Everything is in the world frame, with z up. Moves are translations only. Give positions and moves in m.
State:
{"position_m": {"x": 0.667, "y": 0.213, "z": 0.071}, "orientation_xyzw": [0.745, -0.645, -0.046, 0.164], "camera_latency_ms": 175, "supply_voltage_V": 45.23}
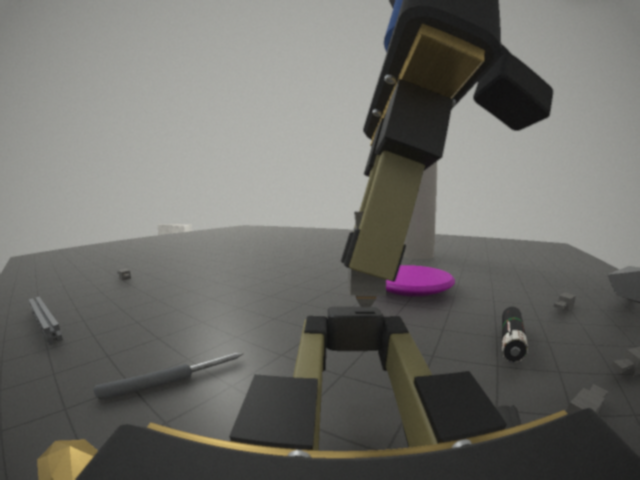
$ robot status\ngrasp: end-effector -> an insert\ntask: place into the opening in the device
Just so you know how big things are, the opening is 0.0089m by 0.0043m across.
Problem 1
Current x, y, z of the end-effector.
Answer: {"x": 0.667, "y": 0.213, "z": 0.071}
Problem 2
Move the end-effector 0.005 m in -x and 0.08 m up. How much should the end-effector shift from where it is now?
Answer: {"x": -0.005, "y": 0.000, "z": 0.080}
